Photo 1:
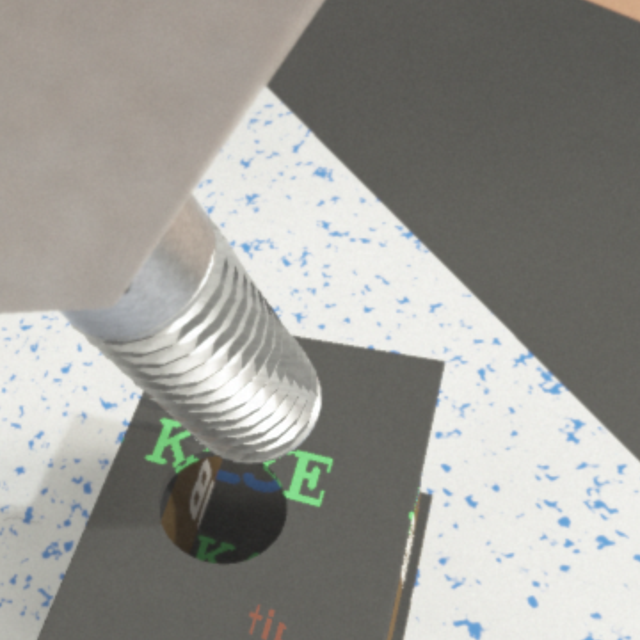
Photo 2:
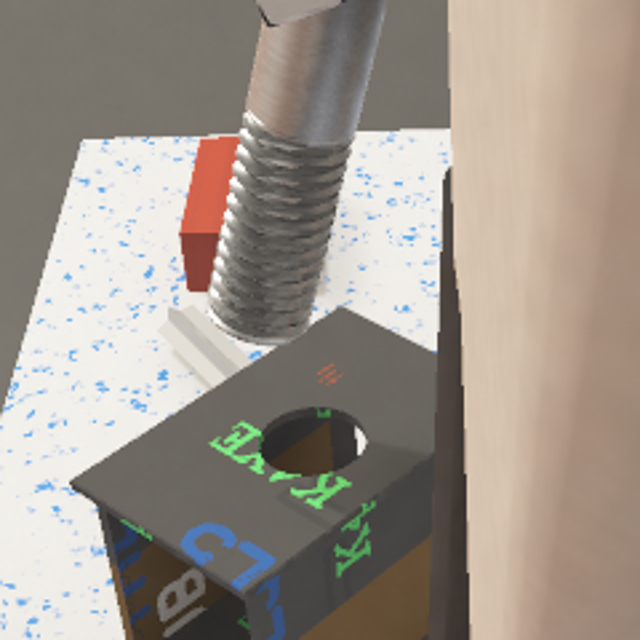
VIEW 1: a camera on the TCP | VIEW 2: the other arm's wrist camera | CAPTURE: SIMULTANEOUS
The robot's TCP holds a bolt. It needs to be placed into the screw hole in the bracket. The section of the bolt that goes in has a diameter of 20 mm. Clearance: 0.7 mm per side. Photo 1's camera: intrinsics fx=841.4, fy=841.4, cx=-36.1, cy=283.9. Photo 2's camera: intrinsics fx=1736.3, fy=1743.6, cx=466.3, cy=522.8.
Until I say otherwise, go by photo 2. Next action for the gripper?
Tilt the bolt's top 17° left, pivoting on its lower end. Shift the bolt 7.8 mm right and 2.7 mm closer to the camera. Then guide it straight in.
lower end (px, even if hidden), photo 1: (253, 401)
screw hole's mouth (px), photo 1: (220, 504)
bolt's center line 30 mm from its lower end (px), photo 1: (172, 309)
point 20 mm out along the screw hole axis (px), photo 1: (204, 443)
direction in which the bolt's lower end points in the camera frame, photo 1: [0.56, 0.47, 0.68]
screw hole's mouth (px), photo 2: (312, 440)
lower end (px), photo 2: (256, 318)
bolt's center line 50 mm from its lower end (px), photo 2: (311, 72)
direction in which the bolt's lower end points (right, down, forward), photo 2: [-0.26, 0.76, 0.59]
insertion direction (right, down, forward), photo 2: [0.02, 0.74, 0.67]
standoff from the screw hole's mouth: 28.3 mm
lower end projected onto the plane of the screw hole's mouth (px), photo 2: (271, 436)
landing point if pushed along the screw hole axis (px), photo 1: (270, 494)
